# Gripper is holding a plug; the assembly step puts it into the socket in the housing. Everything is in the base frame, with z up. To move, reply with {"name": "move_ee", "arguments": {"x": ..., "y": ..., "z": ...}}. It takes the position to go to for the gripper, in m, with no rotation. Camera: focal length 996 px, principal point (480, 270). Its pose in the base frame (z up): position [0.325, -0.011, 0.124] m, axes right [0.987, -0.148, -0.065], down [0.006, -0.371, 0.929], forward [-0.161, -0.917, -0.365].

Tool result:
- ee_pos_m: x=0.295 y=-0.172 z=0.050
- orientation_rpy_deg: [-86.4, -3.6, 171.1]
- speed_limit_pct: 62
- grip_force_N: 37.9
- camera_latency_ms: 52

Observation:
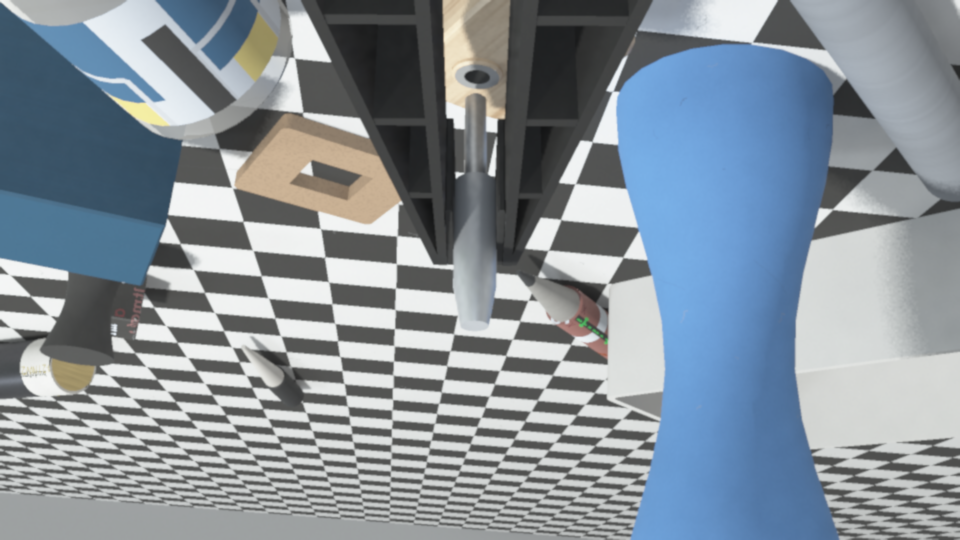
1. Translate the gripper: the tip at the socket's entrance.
{"name": "move_ee", "arguments": {"x": 0.295, "y": -0.169, "z": 0.047}}
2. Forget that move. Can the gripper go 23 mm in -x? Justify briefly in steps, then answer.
Now at x=0.295 y=-0.172 z=0.050
Move by x=-0.023 y=0.000 z=0.000
x: 0.295 - 0.023 = 0.272
y: -0.172 + 0.000 = -0.172
z: 0.050 + 0.000 = 0.050
=> {"name": "move_ee", "arguments": {"x": 0.272, "y": -0.172, "z": 0.050}}
